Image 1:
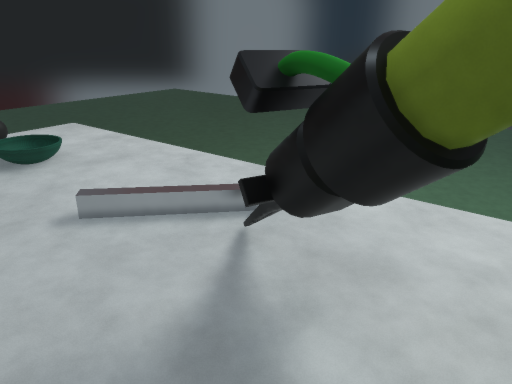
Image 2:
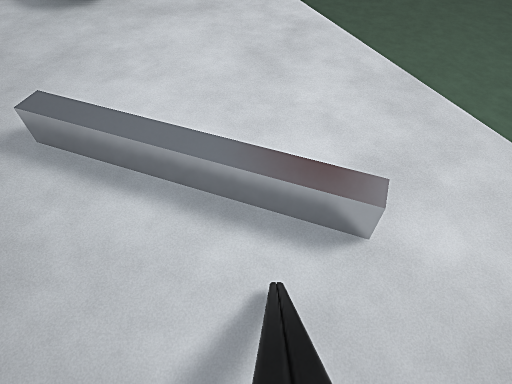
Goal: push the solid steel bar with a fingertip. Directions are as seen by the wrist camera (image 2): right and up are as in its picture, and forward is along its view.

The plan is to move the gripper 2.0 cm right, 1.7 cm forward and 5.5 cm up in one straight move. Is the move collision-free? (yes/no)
no
